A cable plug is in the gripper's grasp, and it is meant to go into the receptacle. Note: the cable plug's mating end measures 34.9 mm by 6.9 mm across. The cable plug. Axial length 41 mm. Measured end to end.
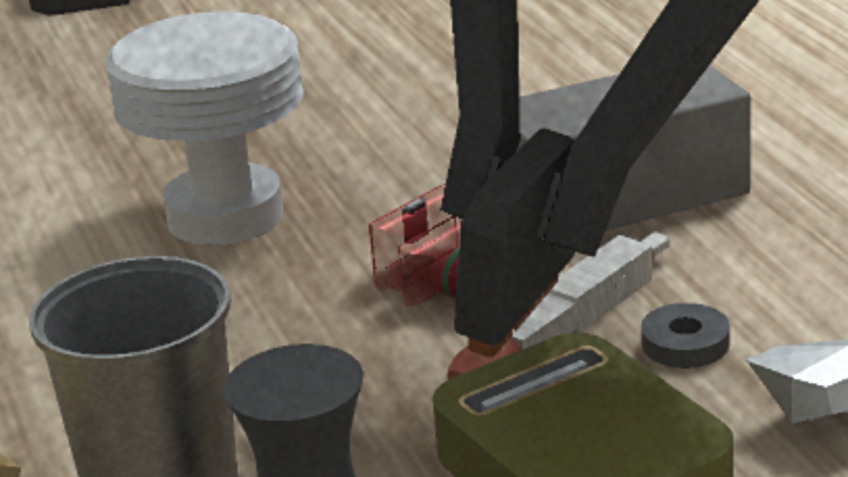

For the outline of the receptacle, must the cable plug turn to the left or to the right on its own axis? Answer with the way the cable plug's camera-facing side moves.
left
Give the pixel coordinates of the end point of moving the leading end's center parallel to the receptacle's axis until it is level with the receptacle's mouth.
(516, 352)
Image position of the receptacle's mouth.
(534, 379)
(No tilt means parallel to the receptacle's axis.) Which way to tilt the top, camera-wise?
Away from the camera.
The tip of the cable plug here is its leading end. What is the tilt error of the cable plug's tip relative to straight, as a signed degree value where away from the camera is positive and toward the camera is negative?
+7°
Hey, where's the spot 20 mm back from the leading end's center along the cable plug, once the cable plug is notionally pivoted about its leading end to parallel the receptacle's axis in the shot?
(509, 237)
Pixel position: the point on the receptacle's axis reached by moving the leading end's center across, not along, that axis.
(532, 339)
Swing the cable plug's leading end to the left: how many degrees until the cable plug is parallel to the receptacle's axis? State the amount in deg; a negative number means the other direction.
-7
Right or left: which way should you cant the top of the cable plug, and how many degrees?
Left, 7 degrees
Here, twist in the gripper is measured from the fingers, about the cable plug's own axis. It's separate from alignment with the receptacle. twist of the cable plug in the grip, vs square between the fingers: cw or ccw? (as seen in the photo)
cw
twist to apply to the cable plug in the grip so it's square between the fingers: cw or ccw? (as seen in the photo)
ccw
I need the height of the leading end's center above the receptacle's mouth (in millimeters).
10.7
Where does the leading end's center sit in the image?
(514, 313)
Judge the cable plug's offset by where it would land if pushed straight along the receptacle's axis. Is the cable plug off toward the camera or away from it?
away
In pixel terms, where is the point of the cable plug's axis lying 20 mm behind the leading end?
(520, 243)
